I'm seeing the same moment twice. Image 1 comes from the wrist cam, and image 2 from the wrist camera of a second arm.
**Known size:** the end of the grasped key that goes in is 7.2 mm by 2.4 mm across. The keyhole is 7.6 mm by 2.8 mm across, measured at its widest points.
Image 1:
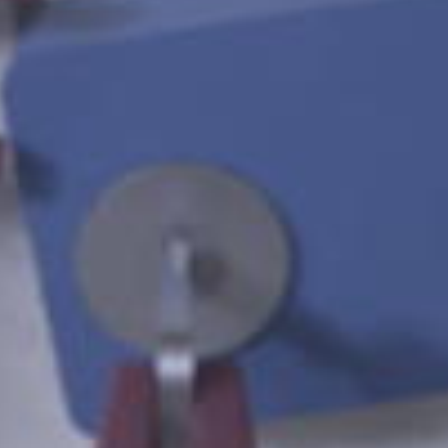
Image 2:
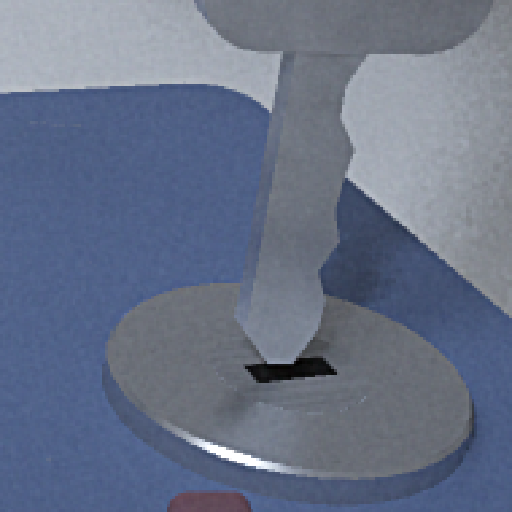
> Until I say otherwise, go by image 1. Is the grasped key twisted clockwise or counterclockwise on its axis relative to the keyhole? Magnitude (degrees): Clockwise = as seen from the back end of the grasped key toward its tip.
8° clockwise

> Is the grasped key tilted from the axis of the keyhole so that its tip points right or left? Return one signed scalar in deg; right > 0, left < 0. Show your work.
Tip at (179, 258)
30 mm back along its center line: (178, 356)
If it were straight, that would be at (178, 356)
The difference has a component of 0.0 px right
At about 8.35 px/mm, that's 0.0 / 8.35 = 0.0 mm
Its back end leans asin(0.0 / 30) = 0° that way
Answer: 0

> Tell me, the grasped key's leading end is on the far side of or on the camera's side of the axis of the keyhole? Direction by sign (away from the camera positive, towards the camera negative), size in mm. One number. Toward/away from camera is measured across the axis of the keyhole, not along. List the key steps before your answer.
Image 1: tip at (179, 258), keyhole at (181, 265)
Image 2: tip at (274, 356), keyhole at (290, 370)
Let g be the gap along the axis, d the offset away from image 1's camera, and s the offset to the right in image 1
s ≈ -0.3 mm
In image 1 it looks -1.0 mm out along the axis: 0.4 g + 0.92 d = -1.0
In image 2 it looks 0.8 mm out along the axis: 0.88 g + 0.2 d + 0.43 s = 0.8
Solving: g = 1.4 mm, d = -1.7 mm
Answer: -1.7
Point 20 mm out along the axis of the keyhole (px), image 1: (181, 327)
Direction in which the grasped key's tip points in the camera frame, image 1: [-0.01, -0.25, 0.97]
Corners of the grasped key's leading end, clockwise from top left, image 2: (257, 348), (281, 348), (292, 363), (267, 364)
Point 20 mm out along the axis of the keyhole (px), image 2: (332, 150)
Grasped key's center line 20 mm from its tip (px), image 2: (316, 134)
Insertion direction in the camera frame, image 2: [-0.13, 0.93, 0.34]
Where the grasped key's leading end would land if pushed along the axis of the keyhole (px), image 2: (271, 372)
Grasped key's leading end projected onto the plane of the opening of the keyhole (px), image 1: (179, 254)
